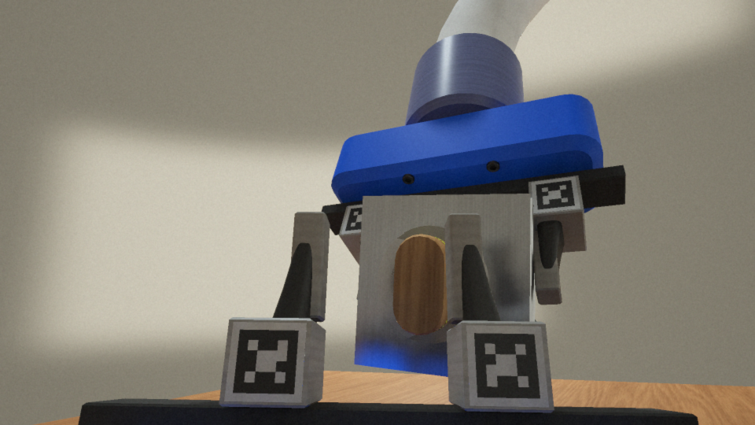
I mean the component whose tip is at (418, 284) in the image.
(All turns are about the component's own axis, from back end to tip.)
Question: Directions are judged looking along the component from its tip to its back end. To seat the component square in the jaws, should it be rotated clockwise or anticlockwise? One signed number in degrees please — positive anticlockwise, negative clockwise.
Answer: 6
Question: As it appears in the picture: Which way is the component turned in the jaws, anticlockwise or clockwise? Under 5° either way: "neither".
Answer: Clockwise
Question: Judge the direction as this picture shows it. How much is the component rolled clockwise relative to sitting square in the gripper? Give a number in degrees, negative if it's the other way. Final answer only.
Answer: 6
